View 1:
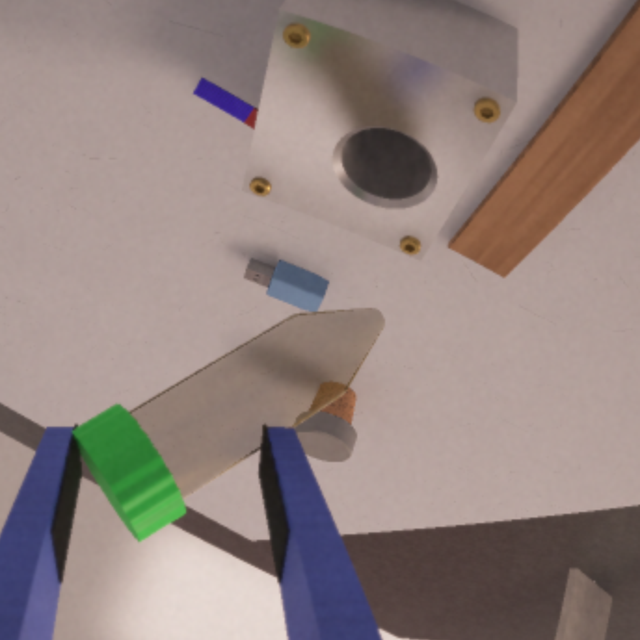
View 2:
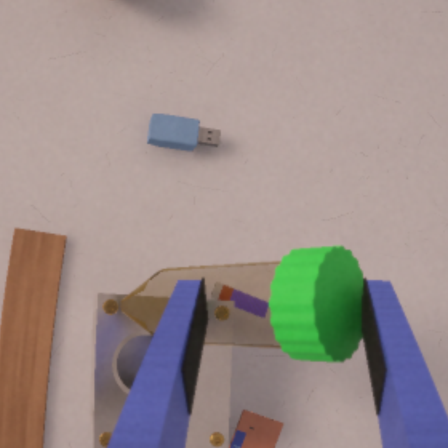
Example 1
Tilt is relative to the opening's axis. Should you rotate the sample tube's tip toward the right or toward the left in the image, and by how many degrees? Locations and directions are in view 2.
Toward the right, 34°
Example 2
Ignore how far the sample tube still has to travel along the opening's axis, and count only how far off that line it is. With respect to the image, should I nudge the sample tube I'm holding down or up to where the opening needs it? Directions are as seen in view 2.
down
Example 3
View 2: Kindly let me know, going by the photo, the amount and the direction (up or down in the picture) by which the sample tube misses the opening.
Up, 25.1 mm
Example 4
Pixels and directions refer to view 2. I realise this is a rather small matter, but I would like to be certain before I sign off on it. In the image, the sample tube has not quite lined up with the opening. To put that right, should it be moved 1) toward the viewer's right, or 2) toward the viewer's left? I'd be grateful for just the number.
1
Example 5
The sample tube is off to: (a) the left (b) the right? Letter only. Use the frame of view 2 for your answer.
a
